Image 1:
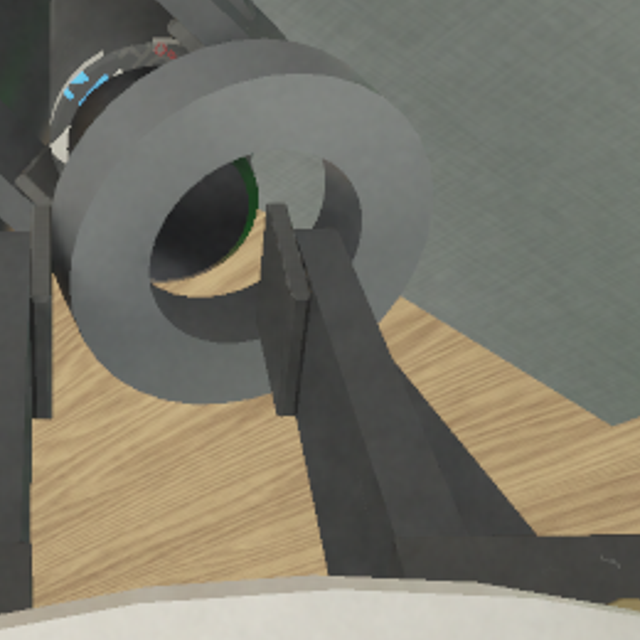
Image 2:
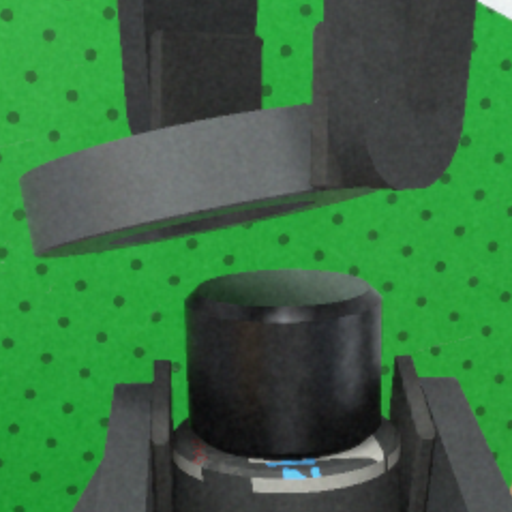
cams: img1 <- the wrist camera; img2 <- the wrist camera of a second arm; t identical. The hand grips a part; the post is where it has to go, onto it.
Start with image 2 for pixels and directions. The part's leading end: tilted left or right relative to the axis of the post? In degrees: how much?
right, 10 deg
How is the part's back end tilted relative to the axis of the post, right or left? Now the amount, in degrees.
left, 10 deg
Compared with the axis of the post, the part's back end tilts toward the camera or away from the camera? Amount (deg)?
away, 12 deg
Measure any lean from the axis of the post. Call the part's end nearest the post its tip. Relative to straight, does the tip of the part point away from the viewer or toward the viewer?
toward
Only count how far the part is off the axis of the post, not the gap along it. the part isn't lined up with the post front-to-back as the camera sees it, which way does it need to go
forward, toward the camera
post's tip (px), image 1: (164, 210)
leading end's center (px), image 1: (225, 207)
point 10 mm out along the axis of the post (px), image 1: (172, 262)
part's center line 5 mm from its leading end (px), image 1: (245, 233)
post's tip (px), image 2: (282, 286)
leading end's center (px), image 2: (212, 223)
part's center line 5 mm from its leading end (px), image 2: (202, 177)
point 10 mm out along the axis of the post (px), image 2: (280, 193)
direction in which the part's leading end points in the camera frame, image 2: [0.20, 0.98, 0.01]
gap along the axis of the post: 6.9 mm
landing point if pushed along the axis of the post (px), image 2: (213, 286)
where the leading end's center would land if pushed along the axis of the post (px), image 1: (218, 173)
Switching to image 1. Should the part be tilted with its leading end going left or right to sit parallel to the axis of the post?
right
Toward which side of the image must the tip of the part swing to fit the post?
Right
